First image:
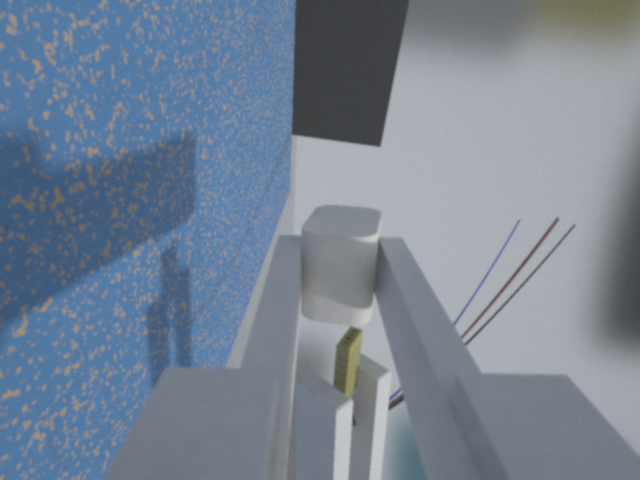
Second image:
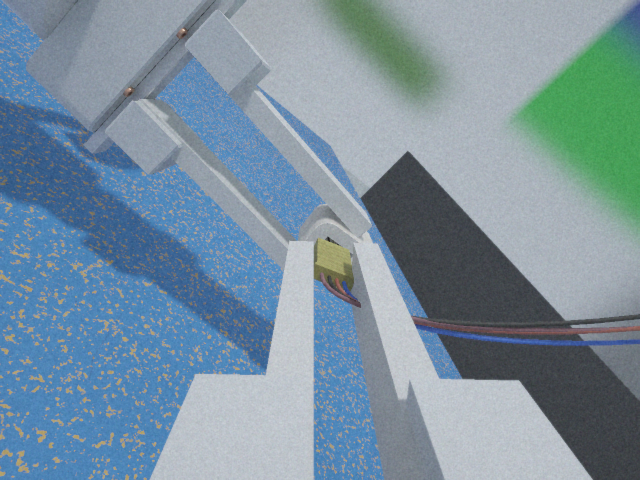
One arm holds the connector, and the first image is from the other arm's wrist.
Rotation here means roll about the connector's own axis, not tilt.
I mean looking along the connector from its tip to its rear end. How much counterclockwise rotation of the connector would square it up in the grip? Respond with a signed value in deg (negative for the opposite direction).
-20.6
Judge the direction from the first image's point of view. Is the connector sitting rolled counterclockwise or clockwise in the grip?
Counterclockwise
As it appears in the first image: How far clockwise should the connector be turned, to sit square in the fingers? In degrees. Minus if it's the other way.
20.6
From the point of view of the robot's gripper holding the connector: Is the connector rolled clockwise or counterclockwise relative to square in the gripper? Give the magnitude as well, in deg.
Clockwise, 20.6 deg
